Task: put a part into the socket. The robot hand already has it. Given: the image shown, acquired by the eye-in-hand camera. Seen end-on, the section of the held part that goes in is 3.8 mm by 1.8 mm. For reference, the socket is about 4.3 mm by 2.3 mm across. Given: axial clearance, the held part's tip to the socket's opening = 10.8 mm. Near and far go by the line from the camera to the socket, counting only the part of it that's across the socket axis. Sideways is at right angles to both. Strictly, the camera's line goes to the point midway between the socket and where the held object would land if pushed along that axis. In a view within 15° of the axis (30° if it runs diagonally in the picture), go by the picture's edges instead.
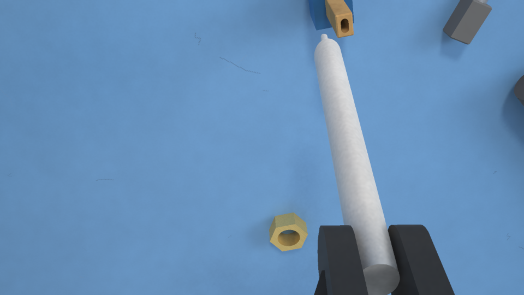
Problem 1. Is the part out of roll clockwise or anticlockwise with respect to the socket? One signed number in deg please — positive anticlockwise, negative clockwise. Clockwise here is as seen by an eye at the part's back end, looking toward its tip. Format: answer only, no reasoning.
-3
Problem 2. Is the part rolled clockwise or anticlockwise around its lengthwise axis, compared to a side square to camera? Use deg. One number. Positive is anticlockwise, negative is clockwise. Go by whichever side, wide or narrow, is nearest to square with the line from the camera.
-9
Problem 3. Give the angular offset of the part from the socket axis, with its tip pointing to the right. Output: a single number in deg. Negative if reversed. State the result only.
6
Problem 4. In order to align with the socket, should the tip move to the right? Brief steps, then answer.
Tip at (323, 38), socket at (344, 25)
Gap along the axis ≈ 10.8 mm
Pushed straight in, it lands at (318, 25)
Its miss has a component of 23.7 px to the left
Scale that way ≈ 3.57 px/mm
Offset = 23.7 / 3.57 = 6.6 mm
=> yes
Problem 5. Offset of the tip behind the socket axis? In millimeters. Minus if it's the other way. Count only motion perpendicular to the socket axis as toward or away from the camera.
-3.9
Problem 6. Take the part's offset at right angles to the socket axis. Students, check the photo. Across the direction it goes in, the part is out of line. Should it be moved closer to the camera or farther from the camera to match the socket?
Farther
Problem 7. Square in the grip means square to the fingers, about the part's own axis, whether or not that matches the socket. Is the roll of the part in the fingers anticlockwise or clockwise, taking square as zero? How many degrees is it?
8° anticlockwise
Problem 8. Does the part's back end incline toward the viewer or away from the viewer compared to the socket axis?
away
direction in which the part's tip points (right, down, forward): [-0.02, -0.69, 0.72]
